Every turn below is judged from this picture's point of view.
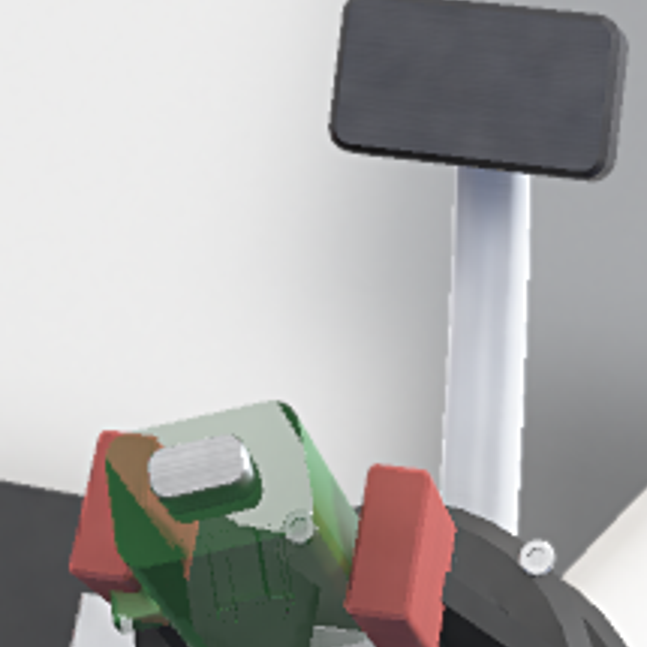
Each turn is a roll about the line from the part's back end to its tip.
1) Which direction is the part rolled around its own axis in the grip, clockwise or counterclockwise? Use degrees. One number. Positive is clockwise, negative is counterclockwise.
-20
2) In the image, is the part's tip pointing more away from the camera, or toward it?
toward
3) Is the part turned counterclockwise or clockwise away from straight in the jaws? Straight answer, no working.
counterclockwise
